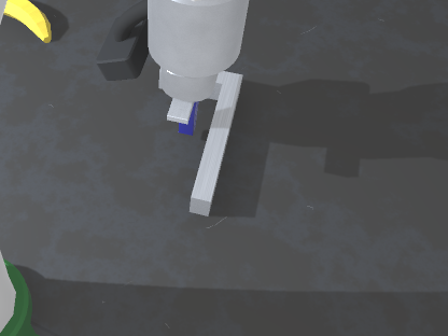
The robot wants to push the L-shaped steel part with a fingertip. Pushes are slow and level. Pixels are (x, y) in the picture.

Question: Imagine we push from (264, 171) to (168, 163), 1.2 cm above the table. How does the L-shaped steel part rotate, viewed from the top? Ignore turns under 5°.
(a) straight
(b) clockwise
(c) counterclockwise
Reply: b
